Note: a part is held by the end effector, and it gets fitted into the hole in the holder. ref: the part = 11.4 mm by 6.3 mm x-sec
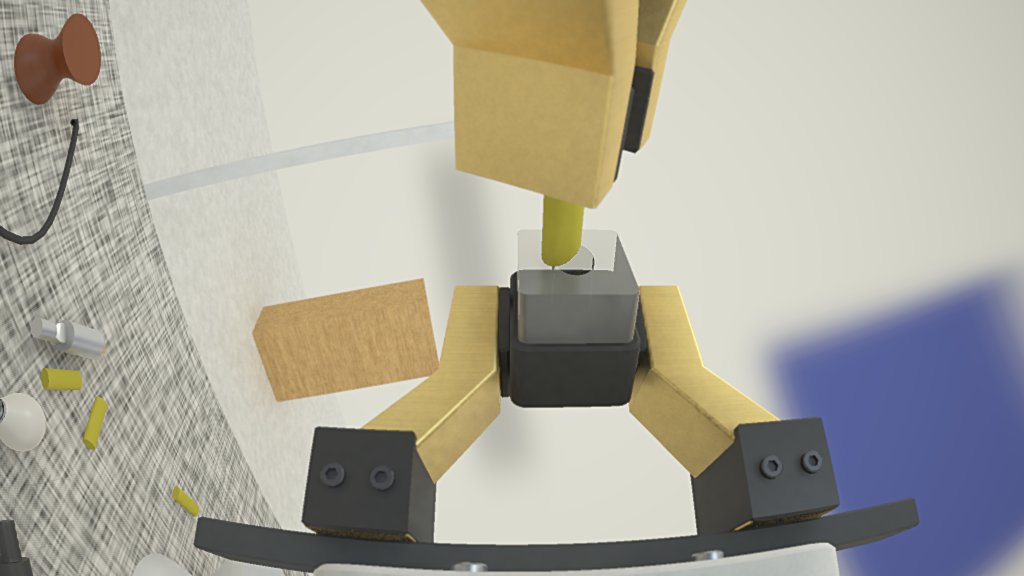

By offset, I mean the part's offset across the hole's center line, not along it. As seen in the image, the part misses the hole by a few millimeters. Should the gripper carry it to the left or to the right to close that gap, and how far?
To the right, 2.3 mm

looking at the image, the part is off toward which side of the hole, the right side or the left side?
the left side

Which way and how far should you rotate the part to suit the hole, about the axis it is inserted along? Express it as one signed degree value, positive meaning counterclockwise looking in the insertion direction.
+27°

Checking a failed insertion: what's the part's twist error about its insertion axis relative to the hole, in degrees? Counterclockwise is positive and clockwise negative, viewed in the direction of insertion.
-27°

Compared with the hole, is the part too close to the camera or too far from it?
Too far

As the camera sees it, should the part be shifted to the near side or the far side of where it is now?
the near side

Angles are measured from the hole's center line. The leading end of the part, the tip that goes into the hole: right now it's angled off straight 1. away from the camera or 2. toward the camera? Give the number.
1

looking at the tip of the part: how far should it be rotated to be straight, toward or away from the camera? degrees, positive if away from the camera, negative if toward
-13°
